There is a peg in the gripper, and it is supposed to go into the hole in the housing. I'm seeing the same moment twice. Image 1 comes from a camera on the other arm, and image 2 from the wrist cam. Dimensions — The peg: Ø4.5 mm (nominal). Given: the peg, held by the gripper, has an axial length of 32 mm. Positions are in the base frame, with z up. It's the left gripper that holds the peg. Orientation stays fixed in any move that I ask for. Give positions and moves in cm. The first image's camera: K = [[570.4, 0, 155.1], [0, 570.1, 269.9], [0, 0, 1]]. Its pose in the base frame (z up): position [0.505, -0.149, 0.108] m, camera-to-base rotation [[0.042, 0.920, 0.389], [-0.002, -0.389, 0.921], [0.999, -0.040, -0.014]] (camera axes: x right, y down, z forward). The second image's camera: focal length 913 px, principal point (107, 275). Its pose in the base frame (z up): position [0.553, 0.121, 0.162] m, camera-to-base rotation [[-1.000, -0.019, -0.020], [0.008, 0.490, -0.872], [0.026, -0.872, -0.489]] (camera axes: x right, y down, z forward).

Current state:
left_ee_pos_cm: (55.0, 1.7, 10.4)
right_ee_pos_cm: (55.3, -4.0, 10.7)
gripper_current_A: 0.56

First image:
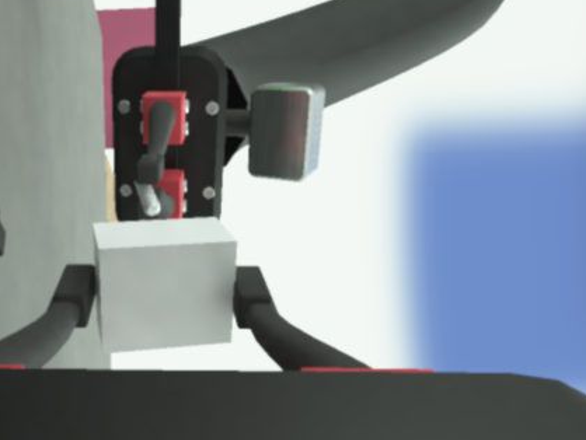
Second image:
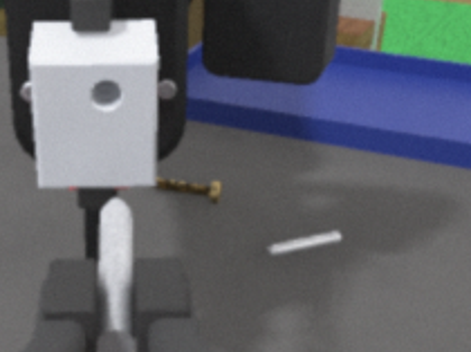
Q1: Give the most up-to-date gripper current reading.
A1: 0.56 A
